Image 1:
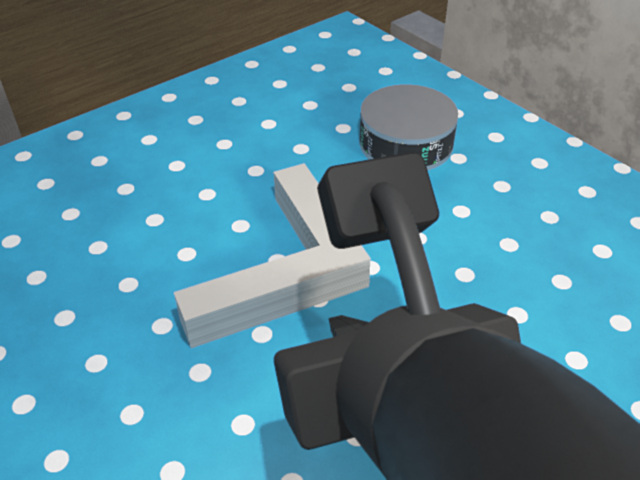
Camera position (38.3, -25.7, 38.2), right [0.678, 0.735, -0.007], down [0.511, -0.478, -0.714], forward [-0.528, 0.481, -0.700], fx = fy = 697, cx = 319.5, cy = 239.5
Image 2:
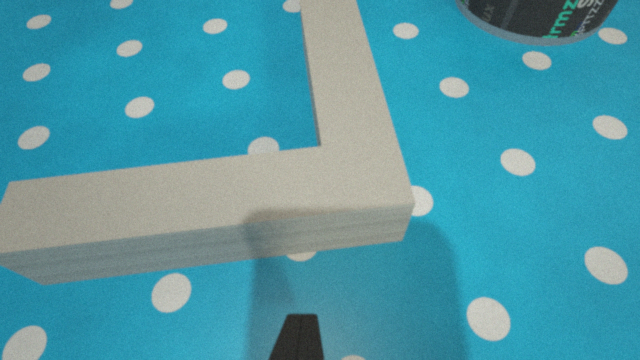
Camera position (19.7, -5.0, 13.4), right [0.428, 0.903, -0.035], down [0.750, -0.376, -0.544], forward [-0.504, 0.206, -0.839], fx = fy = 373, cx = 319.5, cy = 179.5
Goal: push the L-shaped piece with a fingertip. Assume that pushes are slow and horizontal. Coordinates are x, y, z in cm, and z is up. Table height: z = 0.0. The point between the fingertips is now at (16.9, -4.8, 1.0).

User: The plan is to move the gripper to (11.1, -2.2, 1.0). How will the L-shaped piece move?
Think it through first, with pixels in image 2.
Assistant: The push goes from (303, 323) to (304, 161).
In image 2, it goes mostly up.
The center of mass is at (273, 153). Projected to the push's height, it's at (274, 160).
The push's line passes right of the center of mass.
Pushing up, right of the center of mass, turns it counterclockwise.
Answer: It slides, and turns counterclockwise by about 10° (seen from above).
